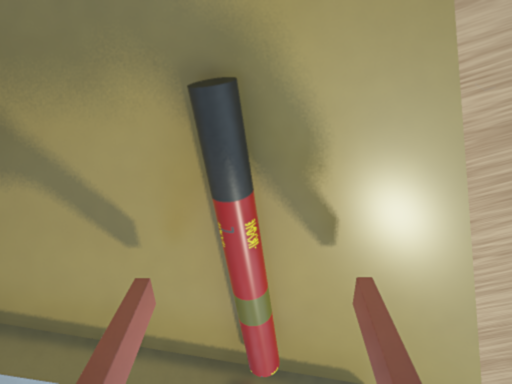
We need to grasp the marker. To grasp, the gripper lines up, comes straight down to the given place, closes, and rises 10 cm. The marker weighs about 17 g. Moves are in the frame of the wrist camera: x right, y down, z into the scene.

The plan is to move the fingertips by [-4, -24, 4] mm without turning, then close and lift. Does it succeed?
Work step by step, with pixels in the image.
Open fingertips: [145, 229] and [341, 227]
Their height above the table: 7 mm
Way in: clear.
The fingers overlap it by 9 mm from their tips.
Width at the pads: 16 mm
Once gripped, the pads press on it head-on.
Weight: about 17 g
Center of mass: [244, 254], 12 mm horizontally from the middle of where it's gripped
The pads can hold that.
Answer: Yes.
